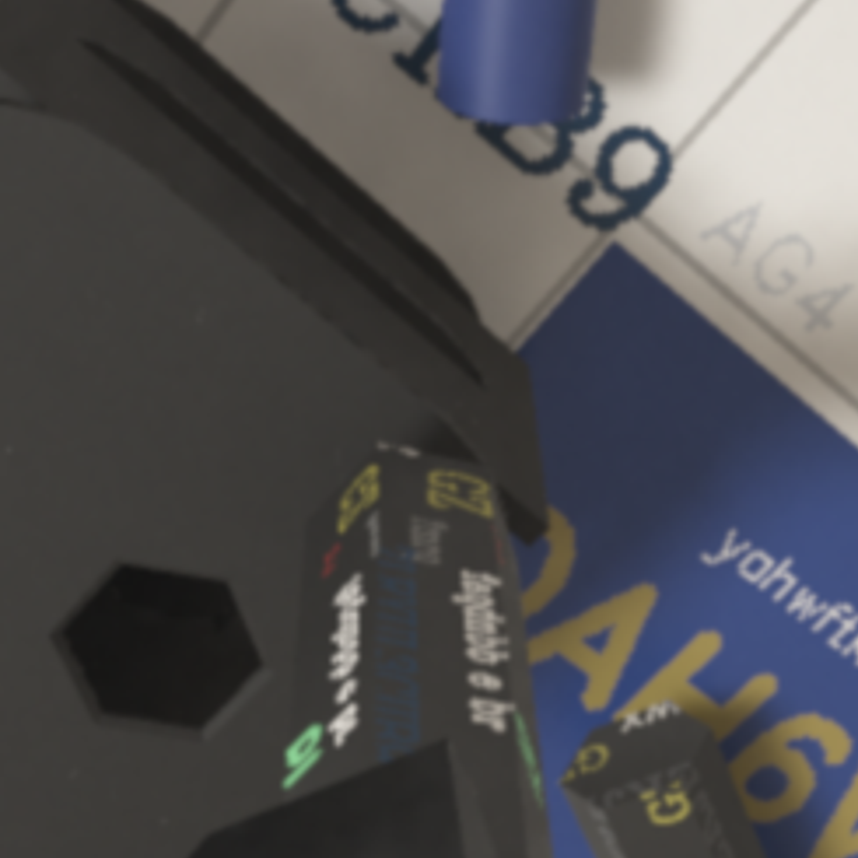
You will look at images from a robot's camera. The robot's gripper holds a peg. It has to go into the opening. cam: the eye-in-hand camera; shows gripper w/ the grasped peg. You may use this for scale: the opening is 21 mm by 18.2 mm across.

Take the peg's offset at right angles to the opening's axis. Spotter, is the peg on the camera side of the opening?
Yes

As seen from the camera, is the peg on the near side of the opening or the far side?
near

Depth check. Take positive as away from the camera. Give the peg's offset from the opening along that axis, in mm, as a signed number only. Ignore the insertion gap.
-19.2

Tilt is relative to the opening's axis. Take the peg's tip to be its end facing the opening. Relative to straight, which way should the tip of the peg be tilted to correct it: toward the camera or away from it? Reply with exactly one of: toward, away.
toward

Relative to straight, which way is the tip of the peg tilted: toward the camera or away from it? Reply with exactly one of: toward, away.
away

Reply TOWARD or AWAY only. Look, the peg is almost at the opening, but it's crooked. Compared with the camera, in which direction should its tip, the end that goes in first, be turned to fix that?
TOWARD

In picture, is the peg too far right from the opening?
Yes

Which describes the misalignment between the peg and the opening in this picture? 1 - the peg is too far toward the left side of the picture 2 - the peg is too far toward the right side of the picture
2
